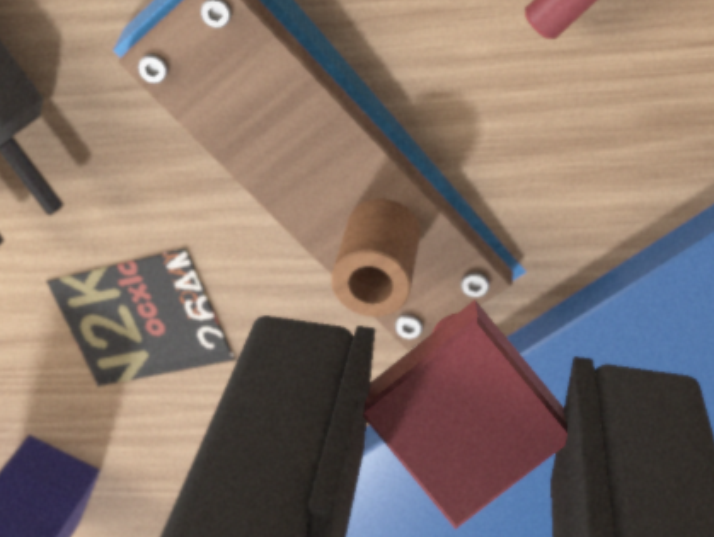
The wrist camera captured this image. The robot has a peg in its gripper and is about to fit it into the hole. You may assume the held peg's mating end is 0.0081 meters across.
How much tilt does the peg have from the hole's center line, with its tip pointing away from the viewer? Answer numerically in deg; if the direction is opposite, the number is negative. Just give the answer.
24
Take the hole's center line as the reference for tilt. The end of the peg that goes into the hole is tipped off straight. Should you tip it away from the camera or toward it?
toward
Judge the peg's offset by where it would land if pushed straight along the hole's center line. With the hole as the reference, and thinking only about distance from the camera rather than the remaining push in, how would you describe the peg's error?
Closer to the camera than the target
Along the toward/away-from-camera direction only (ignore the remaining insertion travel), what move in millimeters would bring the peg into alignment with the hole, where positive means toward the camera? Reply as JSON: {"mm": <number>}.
{"mm": -25.6}
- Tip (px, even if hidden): (460, 340)
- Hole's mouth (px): (370, 285)
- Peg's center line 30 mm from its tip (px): (465, 408)
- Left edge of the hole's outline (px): (348, 280)
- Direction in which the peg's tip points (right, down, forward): [0.08, -0.06, 0.99]
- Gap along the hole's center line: 44.7 mm
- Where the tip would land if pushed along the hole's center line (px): (475, 182)
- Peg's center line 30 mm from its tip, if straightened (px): (443, 506)
